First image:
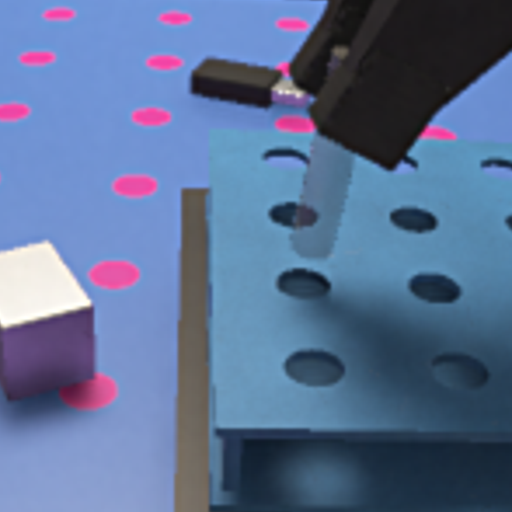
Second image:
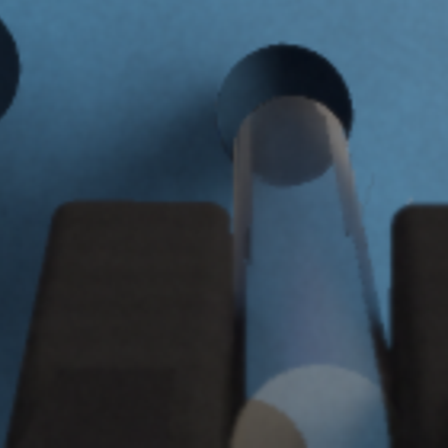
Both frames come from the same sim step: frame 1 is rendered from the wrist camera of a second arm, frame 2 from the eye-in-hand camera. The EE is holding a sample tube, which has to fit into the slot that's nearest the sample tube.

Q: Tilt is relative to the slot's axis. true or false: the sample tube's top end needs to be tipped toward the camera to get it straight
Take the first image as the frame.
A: true
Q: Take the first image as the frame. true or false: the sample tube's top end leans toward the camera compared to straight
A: false
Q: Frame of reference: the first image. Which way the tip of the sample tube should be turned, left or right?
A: It should be turned to the right.
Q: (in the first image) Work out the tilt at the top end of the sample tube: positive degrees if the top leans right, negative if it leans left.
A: +7°
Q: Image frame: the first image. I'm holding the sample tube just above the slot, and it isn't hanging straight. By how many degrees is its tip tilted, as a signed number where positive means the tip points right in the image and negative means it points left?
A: -7°
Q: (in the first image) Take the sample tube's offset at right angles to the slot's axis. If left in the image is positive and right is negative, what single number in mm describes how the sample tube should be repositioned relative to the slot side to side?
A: +0.7 mm
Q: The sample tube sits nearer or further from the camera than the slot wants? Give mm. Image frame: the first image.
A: Further, 0.7 mm.
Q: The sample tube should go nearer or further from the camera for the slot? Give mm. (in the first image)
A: Nearer, 0.7 mm.
